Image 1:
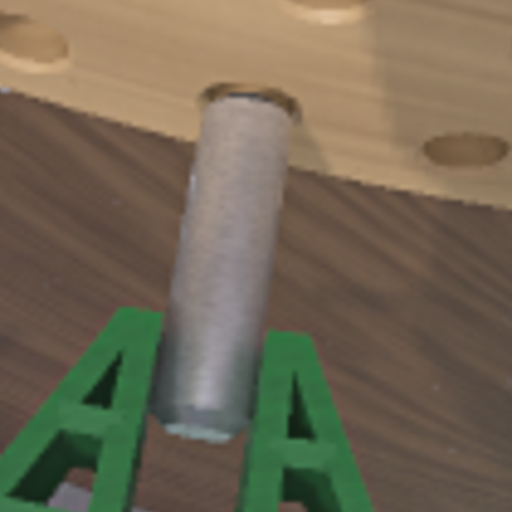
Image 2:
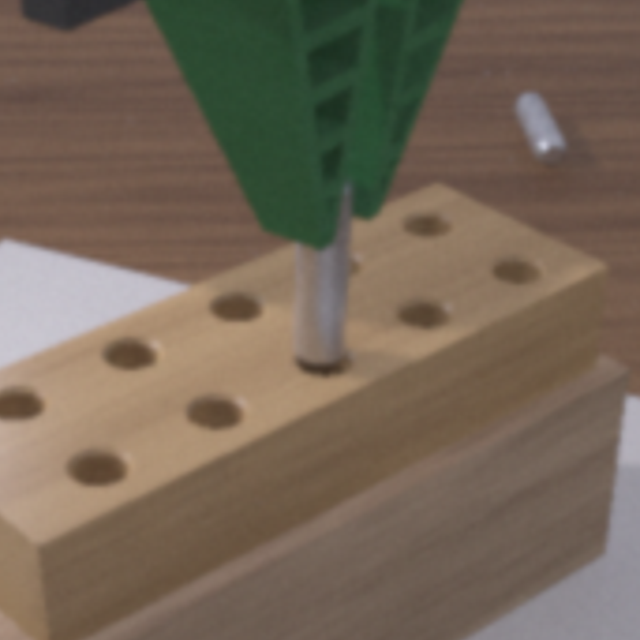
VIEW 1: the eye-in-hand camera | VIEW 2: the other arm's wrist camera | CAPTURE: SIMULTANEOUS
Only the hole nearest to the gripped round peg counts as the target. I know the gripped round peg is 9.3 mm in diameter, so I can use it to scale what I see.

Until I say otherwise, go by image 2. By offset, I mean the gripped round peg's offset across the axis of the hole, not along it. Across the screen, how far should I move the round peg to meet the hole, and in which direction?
1 mm to the right
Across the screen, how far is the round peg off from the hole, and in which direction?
1 mm to the left
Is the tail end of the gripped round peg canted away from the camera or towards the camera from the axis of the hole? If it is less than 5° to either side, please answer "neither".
neither
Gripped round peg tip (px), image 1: [249, 105]
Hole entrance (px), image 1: [249, 109]
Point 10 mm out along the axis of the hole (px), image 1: [236, 191]
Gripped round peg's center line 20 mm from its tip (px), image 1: [222, 279]
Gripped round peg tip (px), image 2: [319, 356]
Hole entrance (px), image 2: [325, 359]
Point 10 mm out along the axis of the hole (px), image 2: [325, 311]
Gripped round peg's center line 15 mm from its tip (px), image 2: [322, 284]
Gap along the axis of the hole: 0 mm
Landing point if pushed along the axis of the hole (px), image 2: [319, 357]
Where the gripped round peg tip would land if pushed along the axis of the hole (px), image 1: [250, 103]
